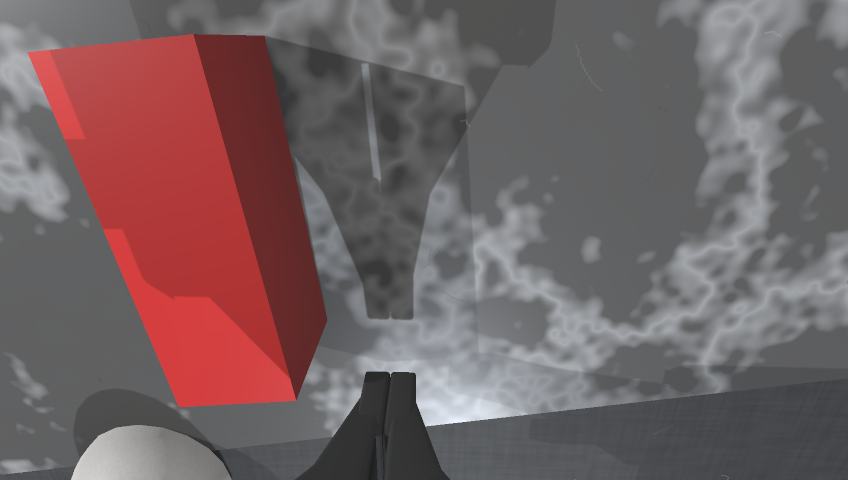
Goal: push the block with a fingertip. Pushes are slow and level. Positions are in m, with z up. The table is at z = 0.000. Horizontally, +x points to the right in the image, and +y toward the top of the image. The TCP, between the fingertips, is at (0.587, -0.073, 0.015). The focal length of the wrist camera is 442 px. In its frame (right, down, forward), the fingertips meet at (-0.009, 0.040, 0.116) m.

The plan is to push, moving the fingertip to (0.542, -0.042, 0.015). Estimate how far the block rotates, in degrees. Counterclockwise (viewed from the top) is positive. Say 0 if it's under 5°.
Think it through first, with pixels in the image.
The push goes from (391, 393) to (195, 288).
In the image, it goes mostly left.
The center of mass is at (220, 225).
The push's line passes below the center of mass.
Pushing left, below the center of mass, turns it clockwise.
Answer: -45

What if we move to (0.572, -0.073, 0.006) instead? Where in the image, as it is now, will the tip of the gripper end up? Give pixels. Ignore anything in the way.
(338, 368)

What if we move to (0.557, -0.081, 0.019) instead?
(274, 422)
